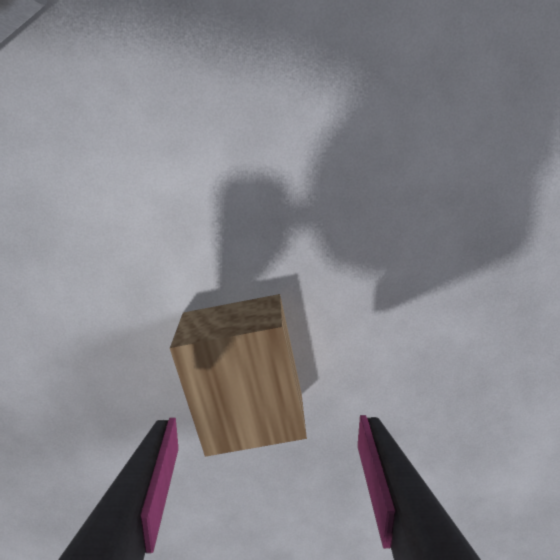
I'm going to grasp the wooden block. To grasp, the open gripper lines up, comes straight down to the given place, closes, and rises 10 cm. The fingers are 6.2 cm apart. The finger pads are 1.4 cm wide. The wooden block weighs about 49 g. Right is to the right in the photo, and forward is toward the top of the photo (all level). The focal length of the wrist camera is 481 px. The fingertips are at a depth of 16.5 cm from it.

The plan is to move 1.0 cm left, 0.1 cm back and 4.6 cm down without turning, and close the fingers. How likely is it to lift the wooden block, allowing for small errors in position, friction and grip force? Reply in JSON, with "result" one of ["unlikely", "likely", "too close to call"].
{"result": "likely"}

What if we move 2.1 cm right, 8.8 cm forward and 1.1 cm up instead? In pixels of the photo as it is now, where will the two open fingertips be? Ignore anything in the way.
[225, 177] and [468, 177]

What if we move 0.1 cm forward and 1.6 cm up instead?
[168, 465] and [367, 462]

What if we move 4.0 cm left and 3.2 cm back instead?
[74, 505] and [245, 502]

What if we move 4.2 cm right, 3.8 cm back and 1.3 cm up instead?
[300, 543] and [476, 539]

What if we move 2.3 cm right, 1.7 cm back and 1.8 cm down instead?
[248, 436] and [406, 434]

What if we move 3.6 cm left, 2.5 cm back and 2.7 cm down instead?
[104, 439] and [255, 437]
